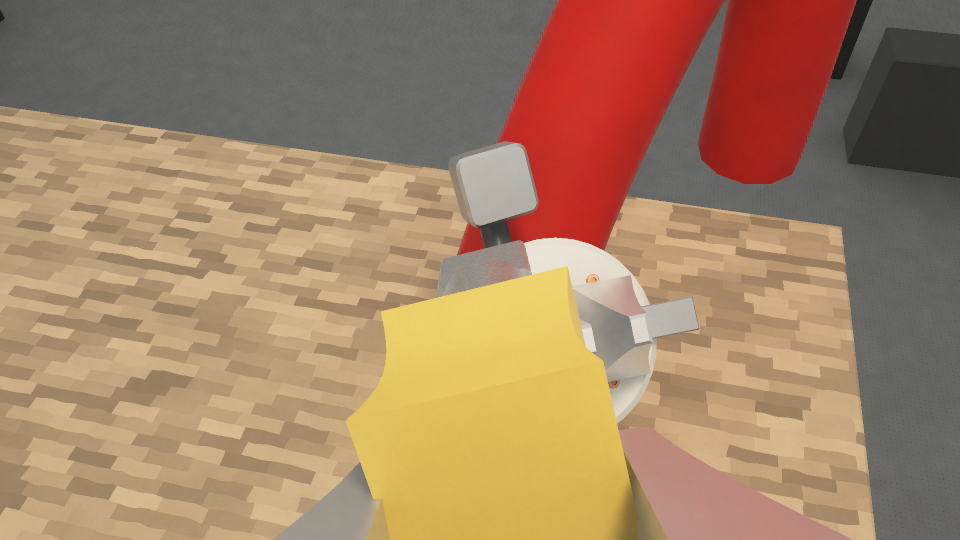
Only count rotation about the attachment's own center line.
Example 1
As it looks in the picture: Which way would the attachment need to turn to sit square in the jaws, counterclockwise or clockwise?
clockwise
